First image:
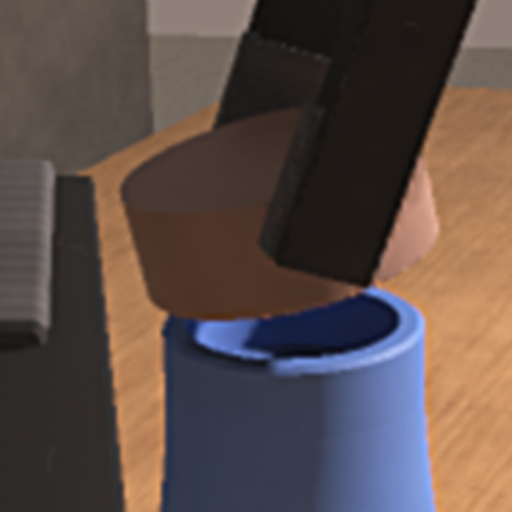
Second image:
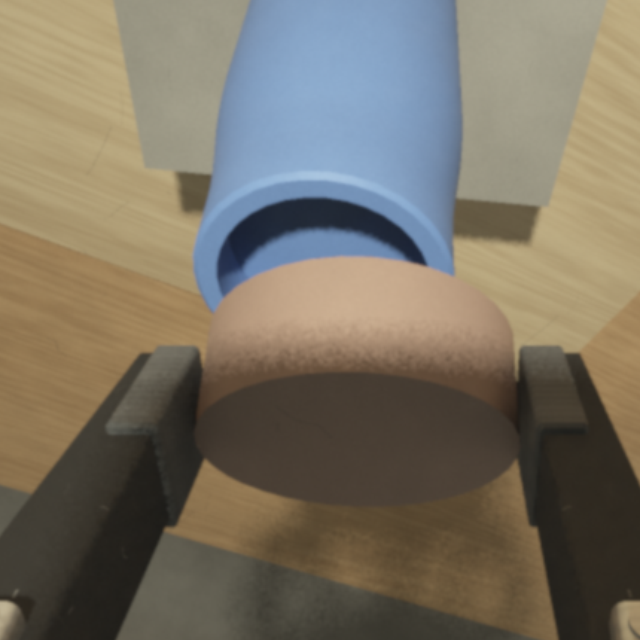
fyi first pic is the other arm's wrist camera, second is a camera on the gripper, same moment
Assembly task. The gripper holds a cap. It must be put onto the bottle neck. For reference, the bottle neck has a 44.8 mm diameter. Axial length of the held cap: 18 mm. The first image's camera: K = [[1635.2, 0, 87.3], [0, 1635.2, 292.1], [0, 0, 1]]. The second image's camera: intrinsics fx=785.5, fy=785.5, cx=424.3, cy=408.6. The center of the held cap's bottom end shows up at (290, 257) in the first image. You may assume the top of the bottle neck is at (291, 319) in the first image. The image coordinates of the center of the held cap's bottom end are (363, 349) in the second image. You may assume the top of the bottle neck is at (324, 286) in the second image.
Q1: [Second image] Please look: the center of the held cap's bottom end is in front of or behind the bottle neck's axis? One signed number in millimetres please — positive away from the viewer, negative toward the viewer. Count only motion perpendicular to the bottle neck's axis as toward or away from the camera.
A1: 0.3
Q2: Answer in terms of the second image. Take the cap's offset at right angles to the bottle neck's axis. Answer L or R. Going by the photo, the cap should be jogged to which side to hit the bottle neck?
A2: L
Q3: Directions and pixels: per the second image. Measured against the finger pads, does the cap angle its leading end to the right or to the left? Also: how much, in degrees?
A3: 0°
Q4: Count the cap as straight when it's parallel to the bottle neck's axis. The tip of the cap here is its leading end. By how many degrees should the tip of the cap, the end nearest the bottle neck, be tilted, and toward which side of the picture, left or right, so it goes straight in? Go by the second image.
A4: 2° to the right
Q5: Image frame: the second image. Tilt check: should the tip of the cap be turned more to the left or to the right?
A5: right
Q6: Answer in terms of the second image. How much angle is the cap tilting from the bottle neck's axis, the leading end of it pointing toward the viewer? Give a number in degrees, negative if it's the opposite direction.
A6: 12
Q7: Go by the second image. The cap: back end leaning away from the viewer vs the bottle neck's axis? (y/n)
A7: yes
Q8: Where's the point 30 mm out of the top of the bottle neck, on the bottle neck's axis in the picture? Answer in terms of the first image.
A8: (288, 149)
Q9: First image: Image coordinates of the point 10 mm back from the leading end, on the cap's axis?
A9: (276, 201)
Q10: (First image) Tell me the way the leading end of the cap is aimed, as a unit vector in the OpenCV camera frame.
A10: [0.26, 0.91, 0.33]
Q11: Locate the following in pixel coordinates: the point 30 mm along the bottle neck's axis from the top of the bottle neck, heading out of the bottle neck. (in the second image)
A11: (308, 423)
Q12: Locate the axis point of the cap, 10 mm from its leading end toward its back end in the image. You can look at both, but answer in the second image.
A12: (361, 403)
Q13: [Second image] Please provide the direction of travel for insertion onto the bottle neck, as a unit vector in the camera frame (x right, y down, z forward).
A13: [0.00, -0.78, 0.63]
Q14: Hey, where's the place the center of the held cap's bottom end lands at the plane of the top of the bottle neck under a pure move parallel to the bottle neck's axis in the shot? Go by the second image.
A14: (367, 291)
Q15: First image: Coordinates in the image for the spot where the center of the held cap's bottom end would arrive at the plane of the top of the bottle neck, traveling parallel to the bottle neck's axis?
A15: (292, 334)
